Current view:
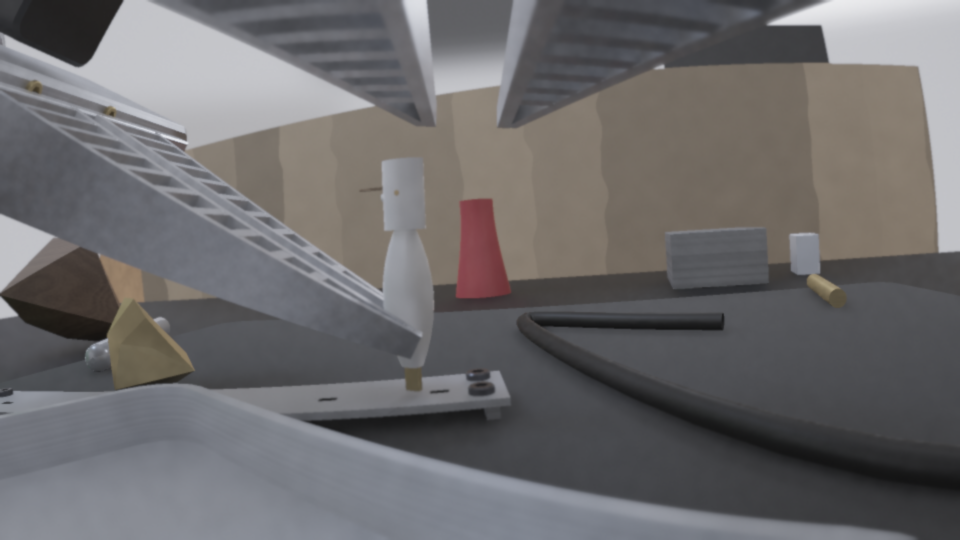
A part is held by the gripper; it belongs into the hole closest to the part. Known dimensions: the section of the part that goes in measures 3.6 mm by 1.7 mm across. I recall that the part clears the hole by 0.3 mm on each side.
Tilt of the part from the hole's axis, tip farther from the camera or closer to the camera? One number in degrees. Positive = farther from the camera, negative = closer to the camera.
2
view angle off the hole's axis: 74°
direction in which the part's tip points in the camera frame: [0.04, 1.00, 0.09]
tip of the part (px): (414, 390)

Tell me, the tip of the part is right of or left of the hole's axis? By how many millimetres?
left, 5.5 mm

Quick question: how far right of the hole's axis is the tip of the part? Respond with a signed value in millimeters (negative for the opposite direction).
-5.5
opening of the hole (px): (439, 391)

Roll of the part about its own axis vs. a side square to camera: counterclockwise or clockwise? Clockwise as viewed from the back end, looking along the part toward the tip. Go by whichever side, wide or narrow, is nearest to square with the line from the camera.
clockwise

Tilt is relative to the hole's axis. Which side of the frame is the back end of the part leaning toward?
Right

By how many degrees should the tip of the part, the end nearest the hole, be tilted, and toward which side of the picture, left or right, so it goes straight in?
2° to the right
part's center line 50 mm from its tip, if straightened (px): (393, 162)

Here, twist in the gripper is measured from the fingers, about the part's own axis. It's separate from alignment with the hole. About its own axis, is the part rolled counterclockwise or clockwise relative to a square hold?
clockwise
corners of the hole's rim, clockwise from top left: (430, 391), (448, 389), (448, 392), (430, 393)
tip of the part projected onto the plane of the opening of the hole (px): (414, 393)
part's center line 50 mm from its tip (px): (402, 161)
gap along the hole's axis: 0.9 mm

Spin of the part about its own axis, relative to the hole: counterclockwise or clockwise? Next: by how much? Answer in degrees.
Hard to tell from this view: somewhere between 36° clockwise and 8° clockwise. I'd look again from closer, or from another side.
